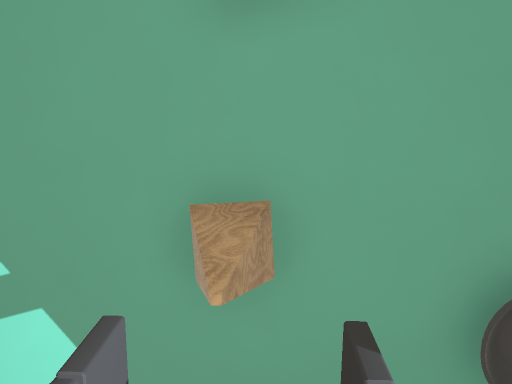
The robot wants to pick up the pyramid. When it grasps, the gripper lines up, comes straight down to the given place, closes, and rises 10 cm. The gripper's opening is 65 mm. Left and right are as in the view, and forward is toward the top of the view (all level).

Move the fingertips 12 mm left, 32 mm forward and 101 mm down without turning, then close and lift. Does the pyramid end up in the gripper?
No.

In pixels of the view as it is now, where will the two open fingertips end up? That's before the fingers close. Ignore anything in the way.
[164, 188] and [289, 190]
